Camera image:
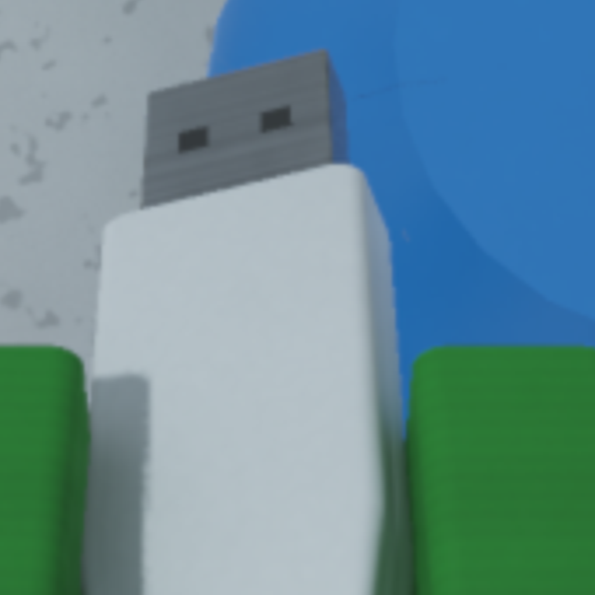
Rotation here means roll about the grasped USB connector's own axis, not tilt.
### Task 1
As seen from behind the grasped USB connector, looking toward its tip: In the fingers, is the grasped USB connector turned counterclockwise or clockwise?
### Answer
counterclockwise
